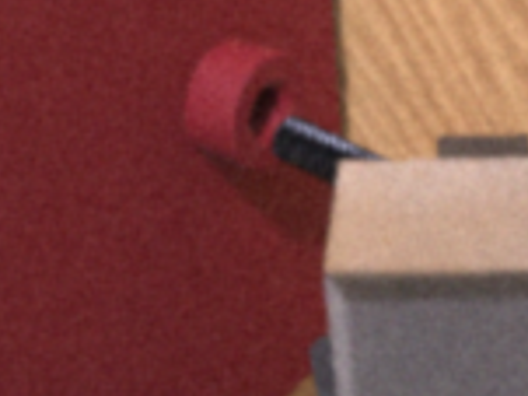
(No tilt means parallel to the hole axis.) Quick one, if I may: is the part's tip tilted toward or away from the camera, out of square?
Away
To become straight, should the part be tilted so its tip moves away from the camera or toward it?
It should be tilted so its tip moves toward the camera.
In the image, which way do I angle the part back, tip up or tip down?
Tip down
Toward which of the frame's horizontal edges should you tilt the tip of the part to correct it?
Toward the bottom edge
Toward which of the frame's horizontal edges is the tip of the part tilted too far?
Toward the top edge
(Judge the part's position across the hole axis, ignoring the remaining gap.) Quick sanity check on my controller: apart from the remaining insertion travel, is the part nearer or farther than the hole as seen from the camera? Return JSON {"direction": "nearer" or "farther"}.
{"direction": "farther"}
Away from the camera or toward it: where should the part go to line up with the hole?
Toward it
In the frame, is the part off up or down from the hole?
down
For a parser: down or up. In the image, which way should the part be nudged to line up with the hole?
up
